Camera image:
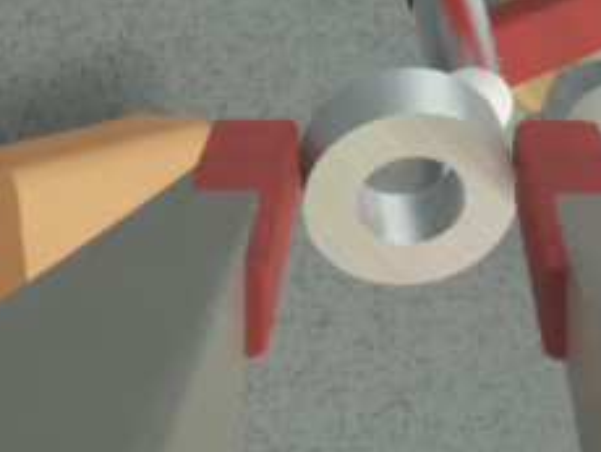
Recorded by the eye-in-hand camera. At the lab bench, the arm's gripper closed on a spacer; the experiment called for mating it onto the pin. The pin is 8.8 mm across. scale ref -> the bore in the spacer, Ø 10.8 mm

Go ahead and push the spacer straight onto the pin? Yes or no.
No. Tilt the spacer's back end 12° to the near side, pivoting on its leading end. Shift the spacer 8.1 mm right and 1.5 mm to the far side. Then guide it straight on.
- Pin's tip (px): (471, 105)
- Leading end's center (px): (402, 152)
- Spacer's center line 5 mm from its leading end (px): (407, 183)
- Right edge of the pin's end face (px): (511, 98)
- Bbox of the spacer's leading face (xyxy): [298, 66, 504, 233]
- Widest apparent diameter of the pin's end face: 81 px
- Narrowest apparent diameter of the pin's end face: 74 px
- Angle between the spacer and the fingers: 21°
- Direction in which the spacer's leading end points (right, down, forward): [-0.10, -0.46, 0.88]
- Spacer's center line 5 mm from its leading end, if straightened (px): (404, 174)
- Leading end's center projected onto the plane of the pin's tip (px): (395, 105)
